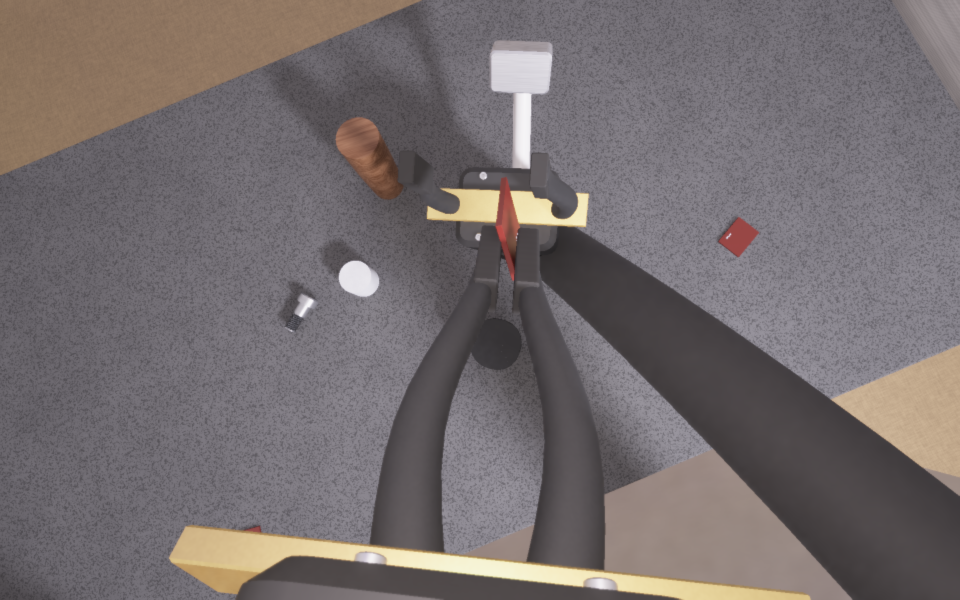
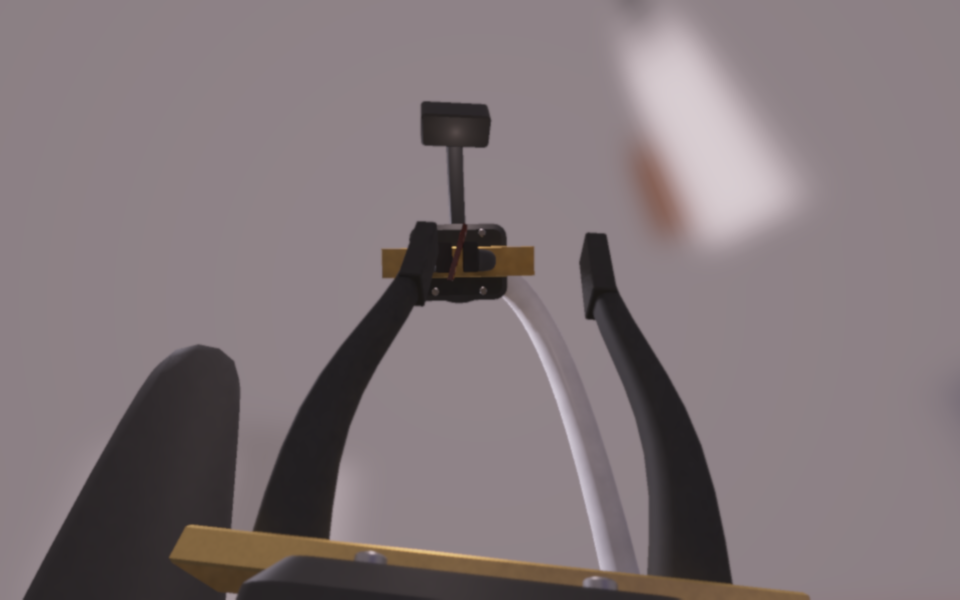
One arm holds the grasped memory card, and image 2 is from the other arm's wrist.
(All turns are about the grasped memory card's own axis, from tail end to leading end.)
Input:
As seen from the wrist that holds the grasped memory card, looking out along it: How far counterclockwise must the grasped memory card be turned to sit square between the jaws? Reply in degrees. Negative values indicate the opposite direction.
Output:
-17
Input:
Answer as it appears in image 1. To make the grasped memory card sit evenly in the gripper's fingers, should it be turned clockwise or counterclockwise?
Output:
Clockwise
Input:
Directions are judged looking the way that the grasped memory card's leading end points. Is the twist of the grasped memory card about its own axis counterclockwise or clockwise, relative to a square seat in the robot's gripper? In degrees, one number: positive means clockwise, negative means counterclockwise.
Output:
-17
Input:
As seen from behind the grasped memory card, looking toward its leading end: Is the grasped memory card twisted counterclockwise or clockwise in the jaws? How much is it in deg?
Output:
17° counterclockwise
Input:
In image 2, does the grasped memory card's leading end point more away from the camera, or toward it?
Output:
Toward
